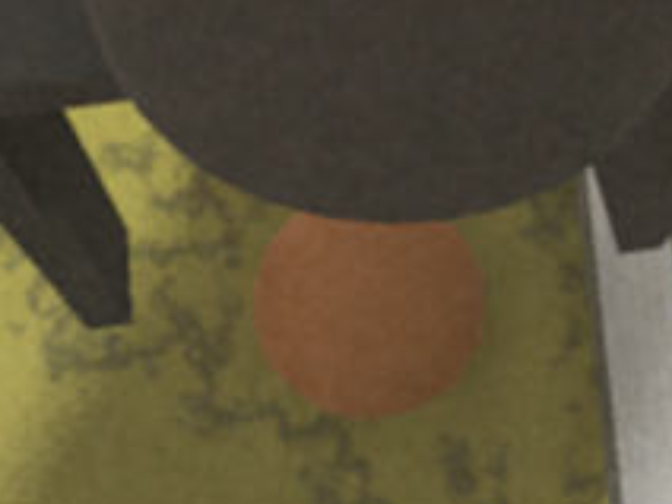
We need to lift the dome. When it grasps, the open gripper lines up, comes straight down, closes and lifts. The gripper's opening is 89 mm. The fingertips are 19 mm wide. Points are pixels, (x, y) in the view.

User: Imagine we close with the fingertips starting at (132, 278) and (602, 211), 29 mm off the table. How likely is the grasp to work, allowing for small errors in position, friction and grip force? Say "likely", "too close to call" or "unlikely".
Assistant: unlikely
